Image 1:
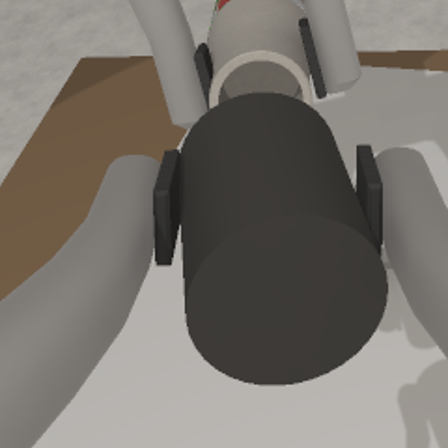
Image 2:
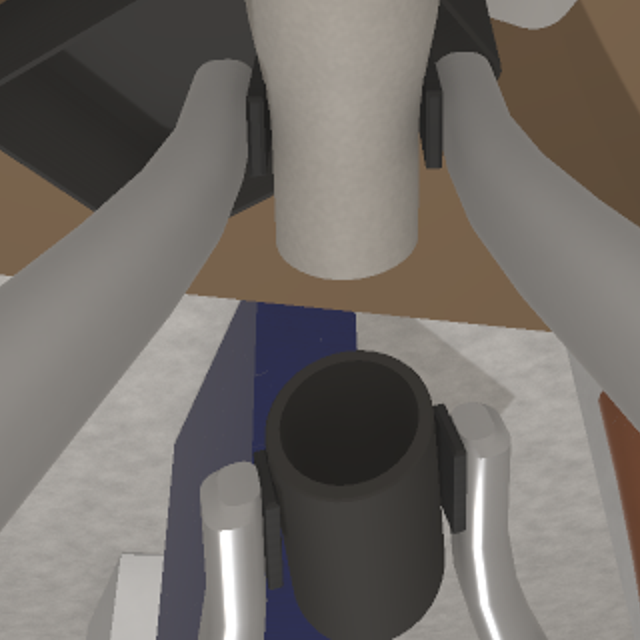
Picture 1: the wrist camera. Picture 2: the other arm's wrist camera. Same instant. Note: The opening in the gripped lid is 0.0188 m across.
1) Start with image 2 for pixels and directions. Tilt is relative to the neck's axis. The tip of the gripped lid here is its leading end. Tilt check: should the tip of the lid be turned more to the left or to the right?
right
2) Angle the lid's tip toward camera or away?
away
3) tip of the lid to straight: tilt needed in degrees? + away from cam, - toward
+9°
